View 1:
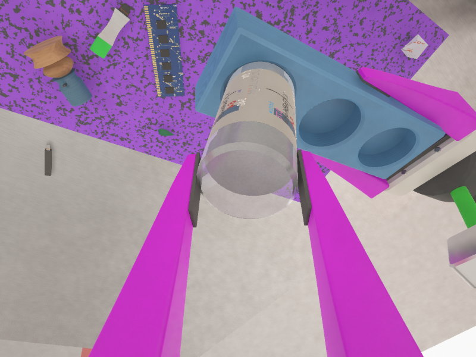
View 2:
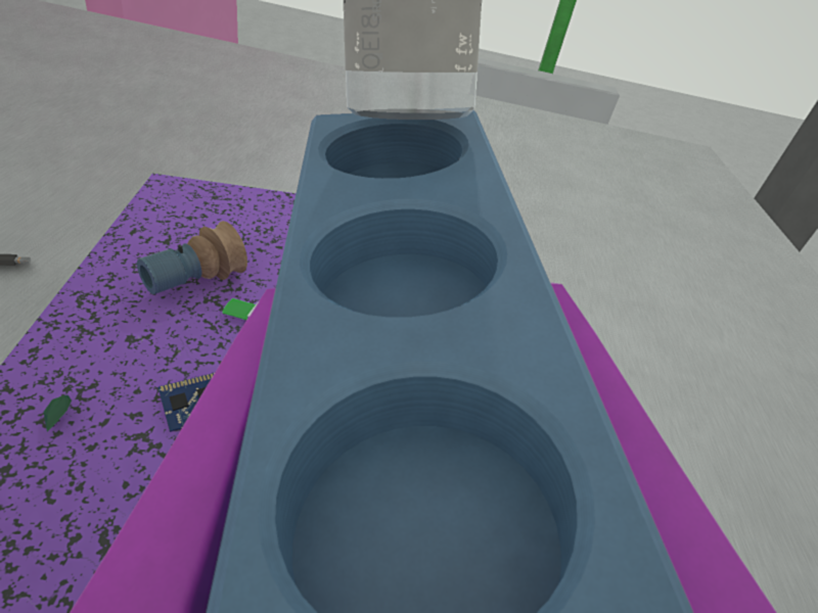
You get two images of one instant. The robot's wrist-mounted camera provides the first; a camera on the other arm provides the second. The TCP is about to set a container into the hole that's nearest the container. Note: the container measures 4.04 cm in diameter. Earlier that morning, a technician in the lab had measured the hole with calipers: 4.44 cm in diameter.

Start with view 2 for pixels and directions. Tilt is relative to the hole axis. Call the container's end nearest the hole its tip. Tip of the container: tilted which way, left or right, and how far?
3° to the left
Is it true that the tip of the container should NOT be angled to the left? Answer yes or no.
yes
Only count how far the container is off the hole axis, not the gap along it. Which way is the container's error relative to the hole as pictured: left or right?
Right
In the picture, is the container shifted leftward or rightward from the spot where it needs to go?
It's shifted rightward.
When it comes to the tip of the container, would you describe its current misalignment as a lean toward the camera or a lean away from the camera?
Toward
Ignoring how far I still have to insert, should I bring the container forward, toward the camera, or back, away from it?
I should bring it forward.
